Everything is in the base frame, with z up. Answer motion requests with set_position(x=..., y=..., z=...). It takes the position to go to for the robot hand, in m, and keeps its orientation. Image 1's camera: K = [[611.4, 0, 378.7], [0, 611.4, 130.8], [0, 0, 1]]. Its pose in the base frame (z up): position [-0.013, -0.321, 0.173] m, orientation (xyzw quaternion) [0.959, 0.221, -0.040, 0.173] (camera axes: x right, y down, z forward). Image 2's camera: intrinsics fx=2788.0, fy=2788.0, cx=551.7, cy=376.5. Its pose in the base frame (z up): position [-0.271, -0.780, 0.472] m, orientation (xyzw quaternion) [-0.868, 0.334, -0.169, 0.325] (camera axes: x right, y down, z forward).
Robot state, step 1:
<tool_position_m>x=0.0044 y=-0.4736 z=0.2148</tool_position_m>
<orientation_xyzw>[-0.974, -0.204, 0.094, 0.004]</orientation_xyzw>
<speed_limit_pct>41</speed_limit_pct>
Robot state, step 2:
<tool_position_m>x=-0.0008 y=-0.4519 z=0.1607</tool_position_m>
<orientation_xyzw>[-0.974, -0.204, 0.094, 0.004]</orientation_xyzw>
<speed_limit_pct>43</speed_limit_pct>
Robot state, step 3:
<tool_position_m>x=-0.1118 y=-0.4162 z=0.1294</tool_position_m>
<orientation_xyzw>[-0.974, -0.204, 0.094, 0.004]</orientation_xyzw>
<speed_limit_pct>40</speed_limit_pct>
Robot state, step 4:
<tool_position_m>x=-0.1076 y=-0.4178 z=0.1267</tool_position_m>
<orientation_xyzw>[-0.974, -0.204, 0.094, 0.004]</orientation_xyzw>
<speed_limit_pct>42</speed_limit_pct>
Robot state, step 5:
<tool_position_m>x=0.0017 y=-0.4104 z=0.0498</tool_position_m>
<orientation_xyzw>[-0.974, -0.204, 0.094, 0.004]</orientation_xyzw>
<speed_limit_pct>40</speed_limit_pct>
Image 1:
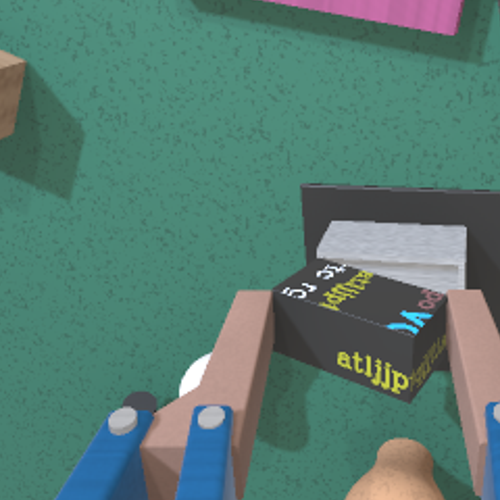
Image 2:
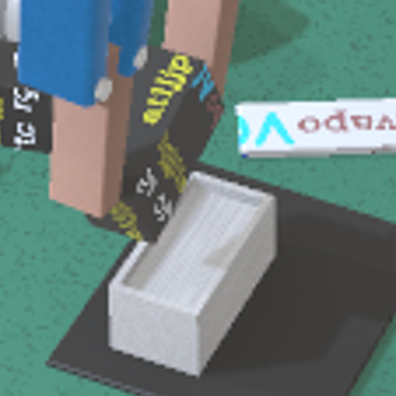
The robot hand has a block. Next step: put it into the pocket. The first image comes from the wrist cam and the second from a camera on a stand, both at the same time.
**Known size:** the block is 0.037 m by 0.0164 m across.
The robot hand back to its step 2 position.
set_position(x=-0.0008, y=-0.4519, z=0.1607)

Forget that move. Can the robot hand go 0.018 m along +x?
set_position(x=0.0197, y=-0.4104, z=0.0498)

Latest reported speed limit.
40%
